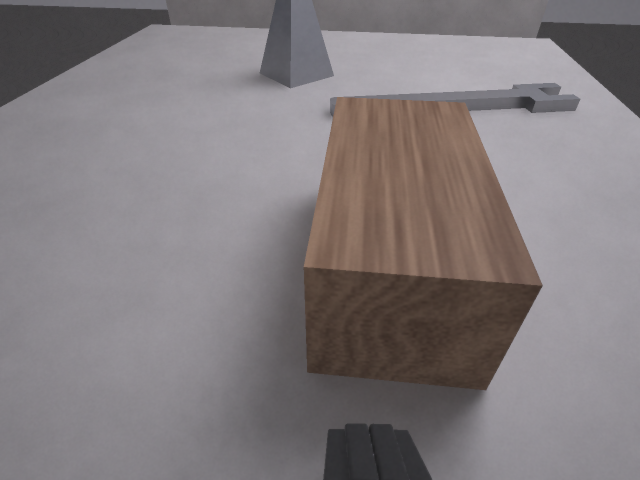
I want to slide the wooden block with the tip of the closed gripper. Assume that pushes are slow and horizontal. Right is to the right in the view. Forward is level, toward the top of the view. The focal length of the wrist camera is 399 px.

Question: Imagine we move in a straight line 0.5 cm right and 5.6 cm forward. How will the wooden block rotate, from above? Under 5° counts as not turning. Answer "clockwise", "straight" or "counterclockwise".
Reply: straight
